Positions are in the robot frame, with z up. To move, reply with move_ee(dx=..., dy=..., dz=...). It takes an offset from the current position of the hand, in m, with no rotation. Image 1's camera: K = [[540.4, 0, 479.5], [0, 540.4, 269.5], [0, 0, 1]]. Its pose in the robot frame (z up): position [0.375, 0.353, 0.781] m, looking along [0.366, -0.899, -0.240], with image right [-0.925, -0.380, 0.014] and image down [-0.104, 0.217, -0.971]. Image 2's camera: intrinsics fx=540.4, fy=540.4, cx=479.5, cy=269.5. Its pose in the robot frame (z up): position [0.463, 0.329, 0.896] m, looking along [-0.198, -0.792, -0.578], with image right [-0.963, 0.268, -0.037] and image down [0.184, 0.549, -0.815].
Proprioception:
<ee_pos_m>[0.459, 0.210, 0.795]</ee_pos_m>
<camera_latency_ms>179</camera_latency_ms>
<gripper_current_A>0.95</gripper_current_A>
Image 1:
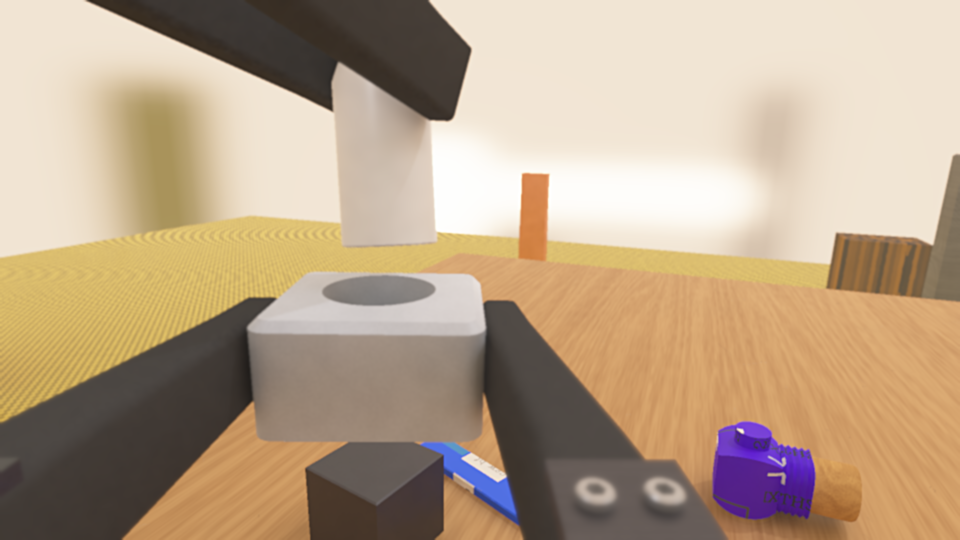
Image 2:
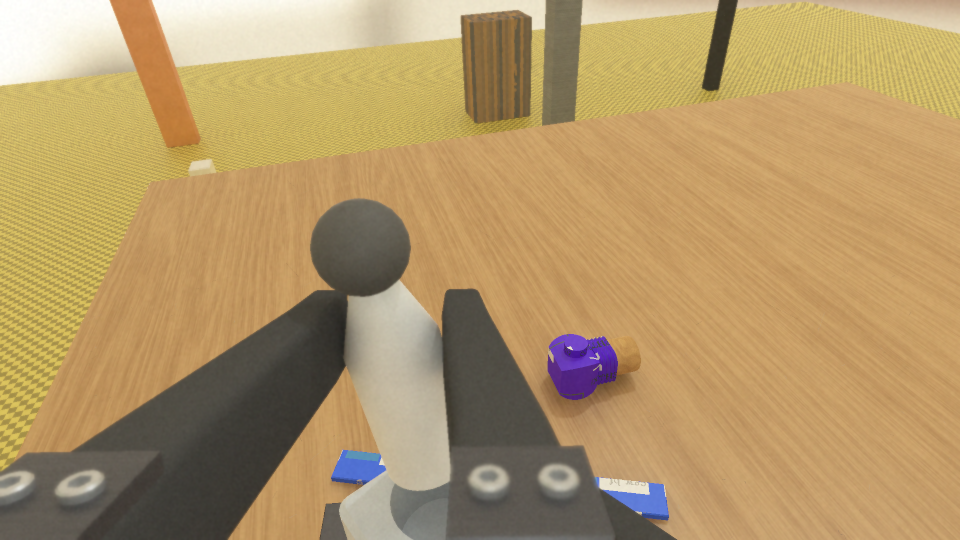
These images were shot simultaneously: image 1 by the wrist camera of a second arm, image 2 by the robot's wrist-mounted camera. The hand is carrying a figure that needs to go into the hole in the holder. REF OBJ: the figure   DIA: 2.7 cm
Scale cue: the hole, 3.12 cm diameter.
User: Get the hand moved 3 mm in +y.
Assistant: move_ee(dx=0.000, dy=0.003, dz=0.000)
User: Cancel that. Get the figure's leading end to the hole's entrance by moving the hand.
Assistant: move_ee(dx=-0.001, dy=0.008, dz=-0.011)
